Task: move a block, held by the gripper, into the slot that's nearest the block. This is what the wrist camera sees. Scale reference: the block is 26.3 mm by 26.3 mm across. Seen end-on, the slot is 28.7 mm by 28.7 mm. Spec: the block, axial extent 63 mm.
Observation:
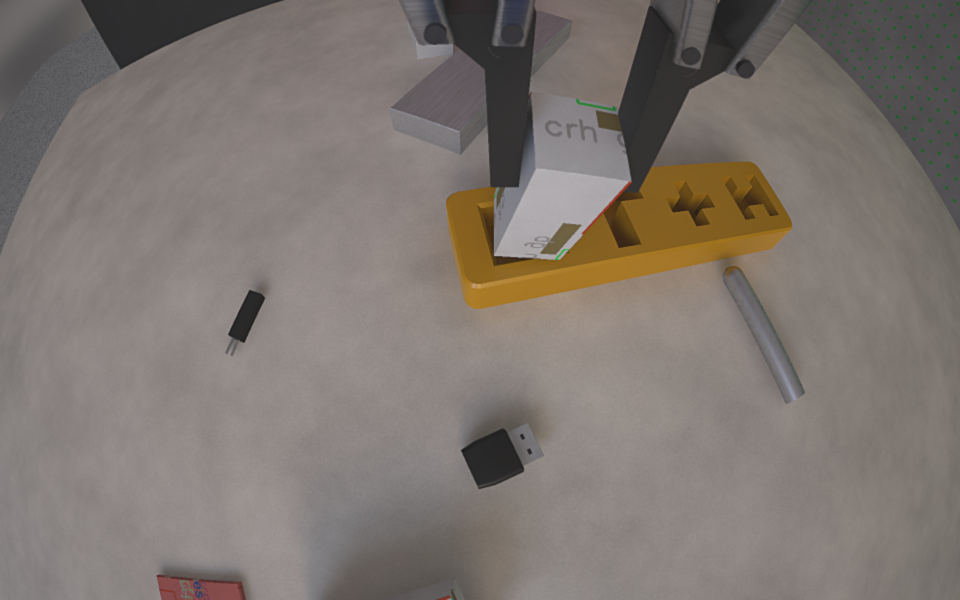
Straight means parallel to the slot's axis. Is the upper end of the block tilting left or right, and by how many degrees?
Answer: Right, 9 degrees
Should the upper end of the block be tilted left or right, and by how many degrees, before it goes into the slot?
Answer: Left, 9 degrees
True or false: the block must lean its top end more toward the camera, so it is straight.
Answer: False
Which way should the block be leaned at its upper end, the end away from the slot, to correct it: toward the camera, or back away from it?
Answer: Back away from it
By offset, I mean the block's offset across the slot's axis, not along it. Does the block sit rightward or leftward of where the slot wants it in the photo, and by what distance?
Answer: Rightward, 1.7 mm
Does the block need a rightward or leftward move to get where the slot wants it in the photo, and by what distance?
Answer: Leftward, 1.7 mm
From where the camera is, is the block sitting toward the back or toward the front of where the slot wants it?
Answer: front
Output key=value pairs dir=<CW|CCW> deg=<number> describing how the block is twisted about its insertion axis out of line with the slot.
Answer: dir=CW deg=12
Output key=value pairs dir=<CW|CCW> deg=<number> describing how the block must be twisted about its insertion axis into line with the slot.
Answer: dir=CCW deg=12
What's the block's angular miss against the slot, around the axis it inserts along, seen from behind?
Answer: 12 degrees clockwise
